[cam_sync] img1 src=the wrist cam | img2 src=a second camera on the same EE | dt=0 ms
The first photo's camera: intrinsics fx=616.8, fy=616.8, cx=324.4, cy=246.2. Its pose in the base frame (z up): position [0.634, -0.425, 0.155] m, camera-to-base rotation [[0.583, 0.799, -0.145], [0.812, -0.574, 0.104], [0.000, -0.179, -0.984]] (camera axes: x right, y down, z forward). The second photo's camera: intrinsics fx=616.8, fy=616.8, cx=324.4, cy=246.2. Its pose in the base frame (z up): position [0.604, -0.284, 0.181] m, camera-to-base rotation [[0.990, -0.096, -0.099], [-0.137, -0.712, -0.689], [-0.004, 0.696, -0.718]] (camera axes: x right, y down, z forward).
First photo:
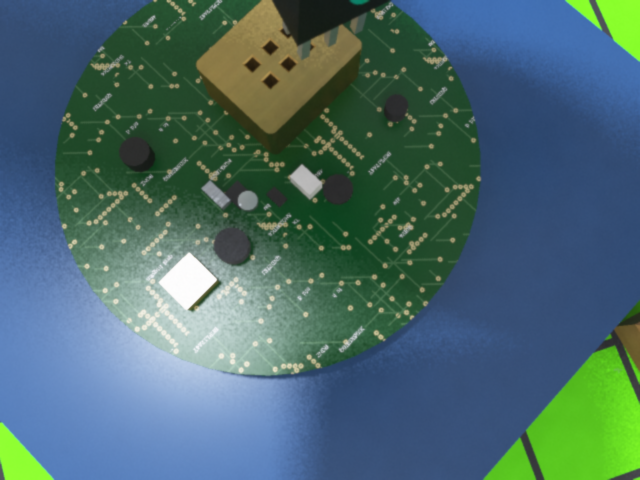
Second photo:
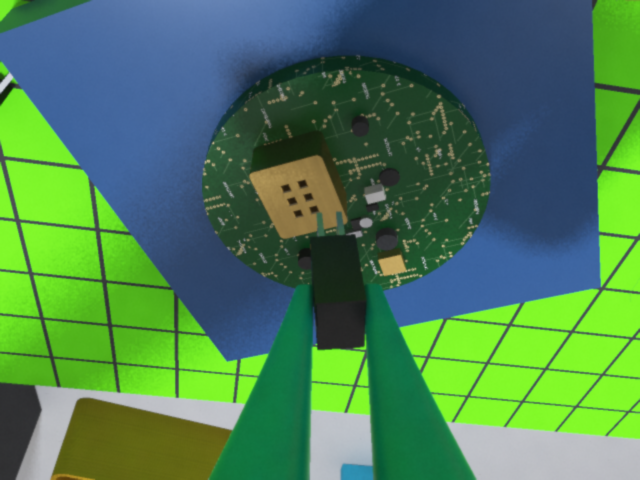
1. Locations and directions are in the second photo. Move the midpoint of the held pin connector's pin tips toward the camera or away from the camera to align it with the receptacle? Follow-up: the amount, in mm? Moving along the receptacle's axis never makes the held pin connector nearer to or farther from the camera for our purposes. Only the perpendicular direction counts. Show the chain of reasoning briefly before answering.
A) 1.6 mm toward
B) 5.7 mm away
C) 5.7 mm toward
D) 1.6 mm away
The second photo: tip at (329, 229), receptacle at (299, 199)
The first photo: tip at (322, 28), receptacle at (279, 54)
Let g be the gap along the axis, d the offset away from the second photo's camera, and s the offset to the right in the second photo
s ≈ 8.4 mm
In the second photo it looks 7.4 mm out along the axis: 0.64 g + 0.77 d - 0.03 s = 7.4
In the first photo it looks 7.9 mm across the axis (right is positive): -0.95 d + 0.3 s = 7.9
Solving: g = 18.8 mm, d = -5.7 mm
Answer: B
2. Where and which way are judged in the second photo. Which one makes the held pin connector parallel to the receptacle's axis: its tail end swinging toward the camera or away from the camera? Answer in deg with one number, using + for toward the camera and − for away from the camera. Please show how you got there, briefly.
Tip at (329, 229)
30 mm back along its center line: (339, 314)
If it were straight, that would be at (329, 316)
The difference has a component of 2.8 px toward the camera
At about 2.79 px/mm, that's 2.8 / 2.79 = 1.0 mm
Its tail end leans asin(1.0 / 30) = 2° that way, so its tip points away from the camera
Answer: -2
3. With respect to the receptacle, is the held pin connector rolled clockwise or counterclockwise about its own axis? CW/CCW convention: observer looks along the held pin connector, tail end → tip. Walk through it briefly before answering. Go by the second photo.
Across its tip, its midline runs from (316, 229) to (341, 228)
Matched to the receptacle, that would run from (317, 232) to (341, 225)
So it's rolled about 17° clockwise
Answer: Clockwise
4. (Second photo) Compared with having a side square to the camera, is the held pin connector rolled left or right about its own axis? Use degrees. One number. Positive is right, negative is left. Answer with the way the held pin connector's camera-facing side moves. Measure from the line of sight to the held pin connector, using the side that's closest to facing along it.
4
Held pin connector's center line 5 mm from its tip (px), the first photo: (324, 13)
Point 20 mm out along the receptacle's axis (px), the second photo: (297, 246)
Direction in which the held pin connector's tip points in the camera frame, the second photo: [-0.07, -0.67, 0.74]
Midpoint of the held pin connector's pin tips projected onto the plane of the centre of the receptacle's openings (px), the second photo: (329, 185)
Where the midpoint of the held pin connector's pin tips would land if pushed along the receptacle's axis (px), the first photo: (323, 78)
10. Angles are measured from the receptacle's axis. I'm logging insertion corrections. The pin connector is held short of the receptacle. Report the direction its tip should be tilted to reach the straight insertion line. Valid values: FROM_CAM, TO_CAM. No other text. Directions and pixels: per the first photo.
TO_CAM
